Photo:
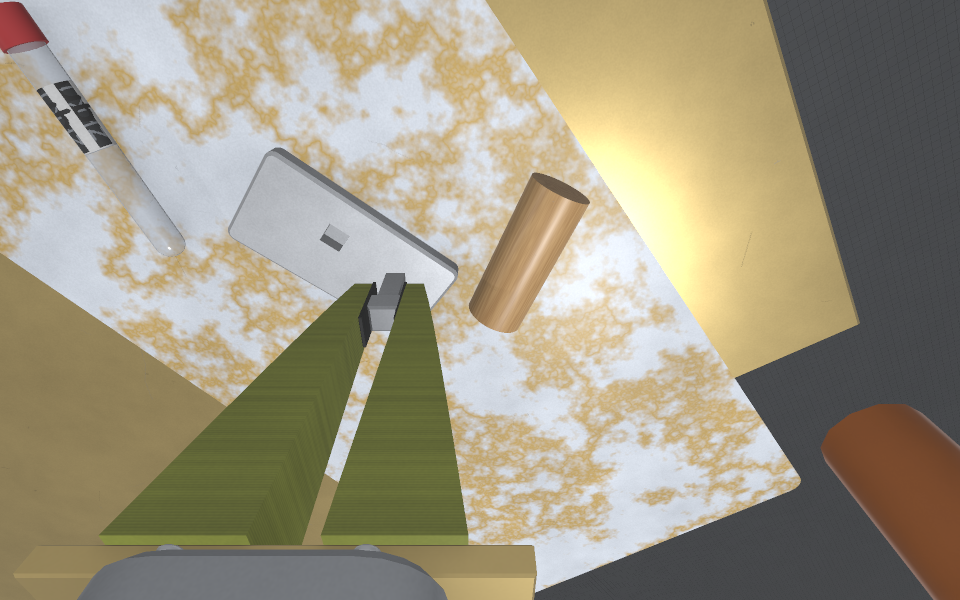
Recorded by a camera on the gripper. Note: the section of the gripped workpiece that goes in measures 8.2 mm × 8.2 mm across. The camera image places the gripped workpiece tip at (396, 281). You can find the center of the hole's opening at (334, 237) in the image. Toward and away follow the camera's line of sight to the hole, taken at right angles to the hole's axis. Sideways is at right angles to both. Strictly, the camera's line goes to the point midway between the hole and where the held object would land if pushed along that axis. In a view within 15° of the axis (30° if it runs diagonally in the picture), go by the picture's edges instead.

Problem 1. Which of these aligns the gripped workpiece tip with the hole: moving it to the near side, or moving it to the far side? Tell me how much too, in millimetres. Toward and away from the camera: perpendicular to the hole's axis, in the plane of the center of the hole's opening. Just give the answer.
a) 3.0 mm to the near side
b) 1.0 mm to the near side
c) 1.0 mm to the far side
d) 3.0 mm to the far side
a

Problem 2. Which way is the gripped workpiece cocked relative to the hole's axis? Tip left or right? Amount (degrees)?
0°

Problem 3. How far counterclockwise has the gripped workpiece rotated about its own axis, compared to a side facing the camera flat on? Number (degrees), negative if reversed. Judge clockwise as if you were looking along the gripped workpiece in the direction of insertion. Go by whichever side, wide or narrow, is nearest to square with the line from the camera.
+21
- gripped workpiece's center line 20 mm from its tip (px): (388, 304)
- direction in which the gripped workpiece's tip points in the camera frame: [0.00, -0.51, 0.86]
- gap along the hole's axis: 5.1 mm
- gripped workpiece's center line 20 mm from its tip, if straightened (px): (388, 304)
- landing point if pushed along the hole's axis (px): (398, 275)
